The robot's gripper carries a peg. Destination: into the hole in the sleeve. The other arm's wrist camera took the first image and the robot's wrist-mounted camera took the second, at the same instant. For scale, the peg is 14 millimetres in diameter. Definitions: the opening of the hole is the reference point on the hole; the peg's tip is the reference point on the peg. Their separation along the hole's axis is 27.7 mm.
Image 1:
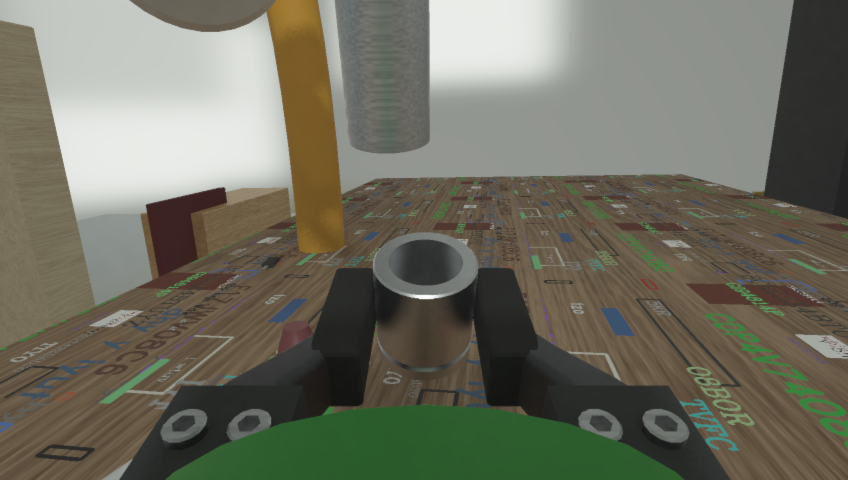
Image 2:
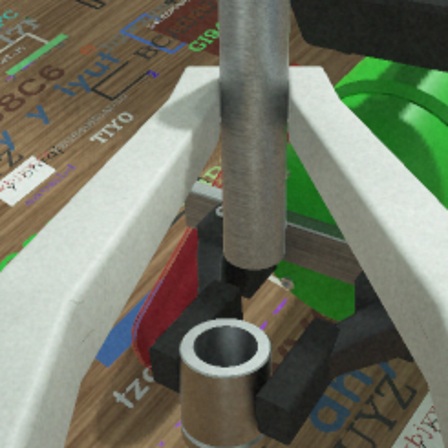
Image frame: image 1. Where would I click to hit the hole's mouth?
(425, 261)
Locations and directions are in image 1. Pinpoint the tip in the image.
(389, 139)
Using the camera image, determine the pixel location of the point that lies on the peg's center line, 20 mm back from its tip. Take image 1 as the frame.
(382, 8)
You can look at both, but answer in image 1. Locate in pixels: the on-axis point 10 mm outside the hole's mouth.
(426, 221)
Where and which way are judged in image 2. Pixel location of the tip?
(254, 250)
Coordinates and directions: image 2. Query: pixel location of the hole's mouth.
(225, 345)
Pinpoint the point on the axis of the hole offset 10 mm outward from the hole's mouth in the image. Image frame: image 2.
(225, 310)
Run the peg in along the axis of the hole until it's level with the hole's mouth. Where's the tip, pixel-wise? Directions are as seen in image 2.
(252, 352)
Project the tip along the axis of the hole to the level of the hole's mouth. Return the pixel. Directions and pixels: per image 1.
(393, 265)
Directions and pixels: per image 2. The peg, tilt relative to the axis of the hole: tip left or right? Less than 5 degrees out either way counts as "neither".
neither
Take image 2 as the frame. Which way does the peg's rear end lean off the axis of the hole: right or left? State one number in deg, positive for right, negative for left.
-1
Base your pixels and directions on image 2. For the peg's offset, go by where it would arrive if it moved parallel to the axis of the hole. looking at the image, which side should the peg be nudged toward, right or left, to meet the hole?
left
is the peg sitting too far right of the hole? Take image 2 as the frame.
yes
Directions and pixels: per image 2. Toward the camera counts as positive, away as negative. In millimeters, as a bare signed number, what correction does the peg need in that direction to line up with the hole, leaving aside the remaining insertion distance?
-2.3
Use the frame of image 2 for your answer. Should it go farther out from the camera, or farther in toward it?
Farther out from the camera, 2.3 mm.
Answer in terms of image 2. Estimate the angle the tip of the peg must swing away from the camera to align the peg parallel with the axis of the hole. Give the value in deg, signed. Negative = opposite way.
-4
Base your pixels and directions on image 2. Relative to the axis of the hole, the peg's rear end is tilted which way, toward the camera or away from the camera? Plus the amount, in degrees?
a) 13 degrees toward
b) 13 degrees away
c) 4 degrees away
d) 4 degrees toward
d
